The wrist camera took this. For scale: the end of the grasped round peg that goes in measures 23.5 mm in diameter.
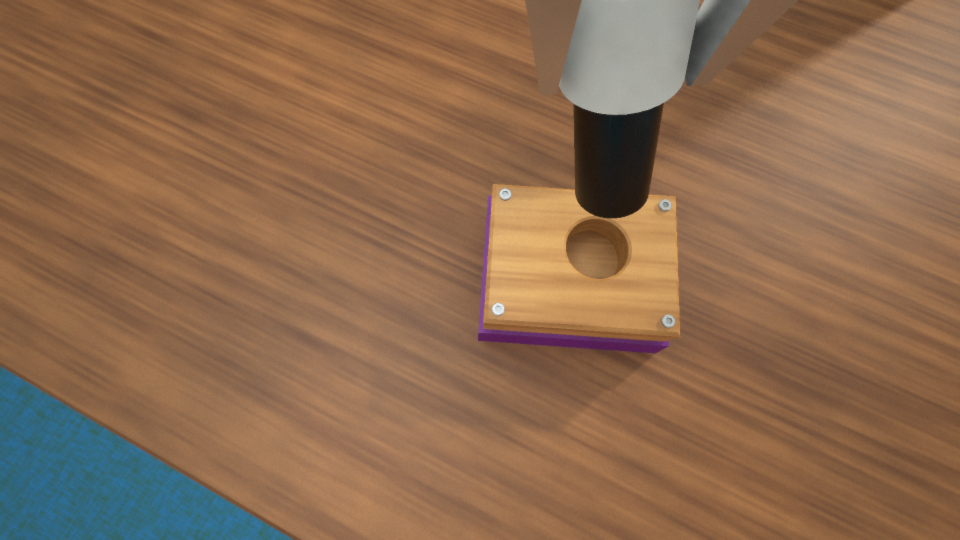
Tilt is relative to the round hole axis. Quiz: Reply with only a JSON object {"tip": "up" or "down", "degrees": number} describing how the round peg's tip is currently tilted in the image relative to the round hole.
{"tip": "down", "degrees": 19}
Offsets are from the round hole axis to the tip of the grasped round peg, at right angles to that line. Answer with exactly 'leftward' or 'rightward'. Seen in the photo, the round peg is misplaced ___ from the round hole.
leftward
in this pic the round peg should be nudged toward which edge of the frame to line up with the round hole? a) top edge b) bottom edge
b
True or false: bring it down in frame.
True
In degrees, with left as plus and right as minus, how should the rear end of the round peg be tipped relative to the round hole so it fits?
-10°
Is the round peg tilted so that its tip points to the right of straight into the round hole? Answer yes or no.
yes
